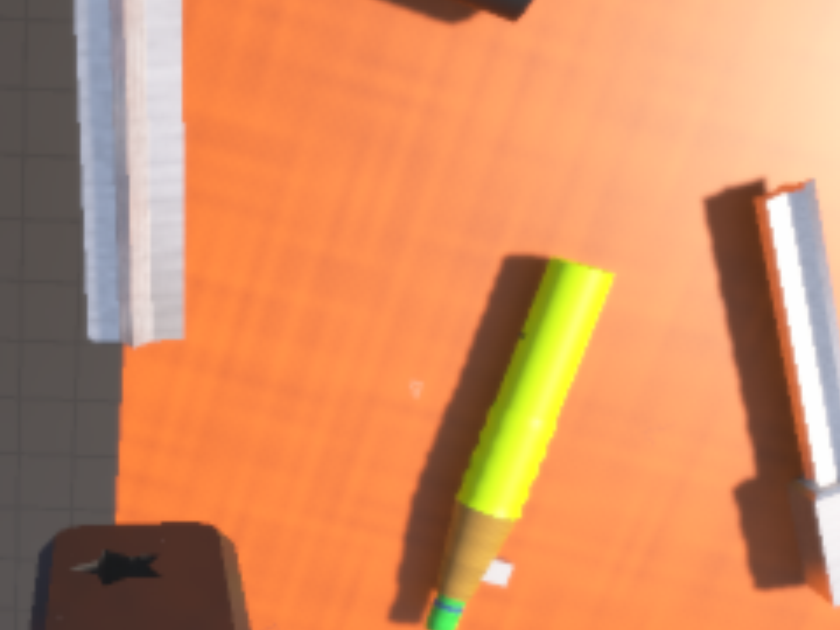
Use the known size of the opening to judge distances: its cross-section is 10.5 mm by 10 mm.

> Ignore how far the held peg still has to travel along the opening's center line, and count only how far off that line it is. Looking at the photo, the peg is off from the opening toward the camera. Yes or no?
No
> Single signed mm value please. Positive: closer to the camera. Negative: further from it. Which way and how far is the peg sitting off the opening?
-4.3
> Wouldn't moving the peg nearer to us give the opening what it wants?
Yes
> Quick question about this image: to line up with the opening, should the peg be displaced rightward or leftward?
It should be displaced leftward.
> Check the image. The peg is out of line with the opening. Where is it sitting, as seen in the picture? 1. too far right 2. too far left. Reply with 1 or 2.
1
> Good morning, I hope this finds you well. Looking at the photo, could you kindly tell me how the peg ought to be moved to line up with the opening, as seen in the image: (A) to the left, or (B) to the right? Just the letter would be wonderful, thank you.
A
